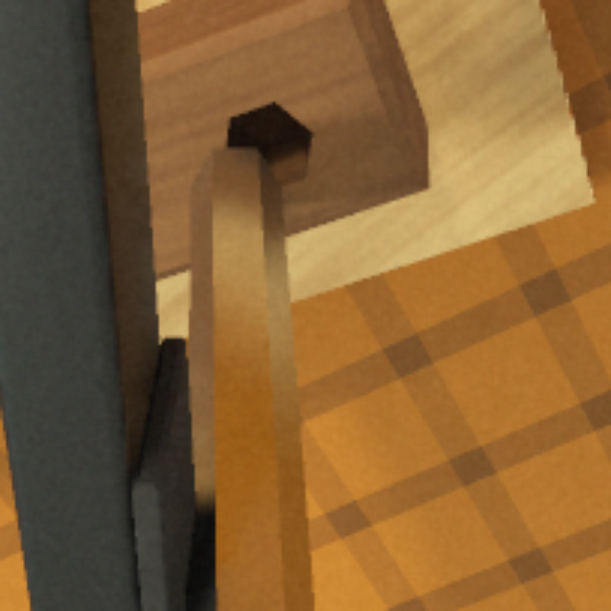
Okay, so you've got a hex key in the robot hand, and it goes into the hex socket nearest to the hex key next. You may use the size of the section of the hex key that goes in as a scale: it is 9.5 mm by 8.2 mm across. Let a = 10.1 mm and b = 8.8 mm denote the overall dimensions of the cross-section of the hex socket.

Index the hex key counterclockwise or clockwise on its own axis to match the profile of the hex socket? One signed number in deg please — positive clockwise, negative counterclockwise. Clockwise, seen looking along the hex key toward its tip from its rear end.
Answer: -21.5
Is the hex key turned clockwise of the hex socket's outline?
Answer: Yes.
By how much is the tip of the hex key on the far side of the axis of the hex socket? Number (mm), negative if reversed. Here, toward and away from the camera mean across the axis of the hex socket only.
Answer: 3
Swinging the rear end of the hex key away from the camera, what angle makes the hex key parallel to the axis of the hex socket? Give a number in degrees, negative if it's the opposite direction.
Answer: 1.1
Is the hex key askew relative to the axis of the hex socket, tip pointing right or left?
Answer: left
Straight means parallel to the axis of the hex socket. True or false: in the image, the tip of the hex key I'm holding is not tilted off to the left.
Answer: False
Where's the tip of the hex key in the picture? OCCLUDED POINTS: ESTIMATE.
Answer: (236, 183)
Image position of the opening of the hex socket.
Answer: (268, 148)
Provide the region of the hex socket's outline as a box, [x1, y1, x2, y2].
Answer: [224, 103, 312, 191]
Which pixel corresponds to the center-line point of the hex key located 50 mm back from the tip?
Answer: (245, 451)
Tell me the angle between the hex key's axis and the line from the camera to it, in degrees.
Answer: 24.9°
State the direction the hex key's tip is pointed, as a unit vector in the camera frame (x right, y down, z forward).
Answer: [-0.07, -0.68, 0.73]
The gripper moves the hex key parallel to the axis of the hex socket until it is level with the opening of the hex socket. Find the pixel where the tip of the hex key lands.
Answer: (237, 173)
